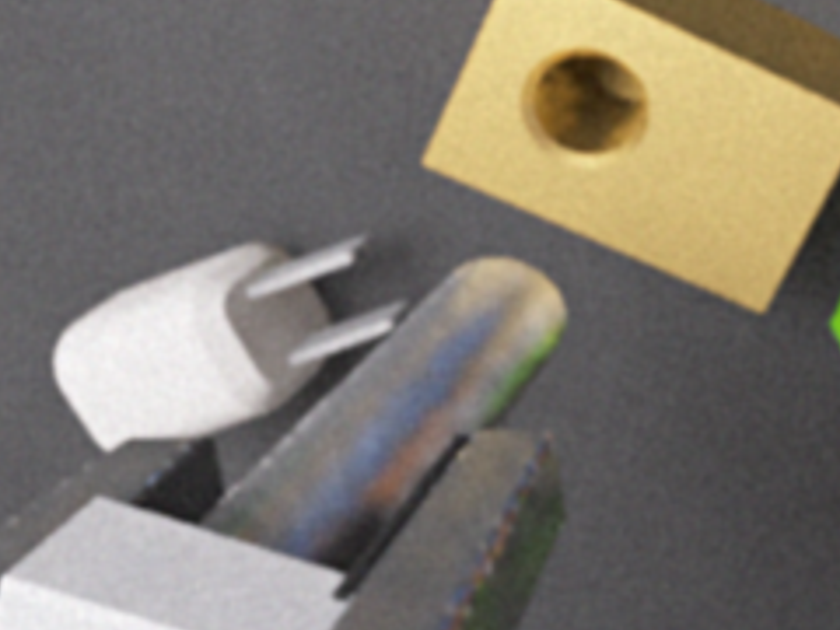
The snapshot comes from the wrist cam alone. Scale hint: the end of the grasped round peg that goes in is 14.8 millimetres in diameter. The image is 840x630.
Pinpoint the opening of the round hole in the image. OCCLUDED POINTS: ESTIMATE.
[585, 108]
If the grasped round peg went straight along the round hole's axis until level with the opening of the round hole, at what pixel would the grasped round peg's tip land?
[590, 204]
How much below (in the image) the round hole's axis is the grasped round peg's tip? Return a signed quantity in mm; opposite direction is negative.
14.5
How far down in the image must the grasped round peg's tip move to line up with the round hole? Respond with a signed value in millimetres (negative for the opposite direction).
-14.5
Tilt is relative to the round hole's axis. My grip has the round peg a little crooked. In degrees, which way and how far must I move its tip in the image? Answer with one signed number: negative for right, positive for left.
2.8°
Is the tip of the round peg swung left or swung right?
It's swung right.
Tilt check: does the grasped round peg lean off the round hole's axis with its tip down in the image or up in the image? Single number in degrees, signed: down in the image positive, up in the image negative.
-0.5
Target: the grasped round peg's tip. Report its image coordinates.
[509, 308]
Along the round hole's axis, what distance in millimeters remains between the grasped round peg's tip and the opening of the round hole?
28.4 mm
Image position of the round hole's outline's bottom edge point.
[590, 159]
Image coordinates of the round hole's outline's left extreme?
[529, 109]
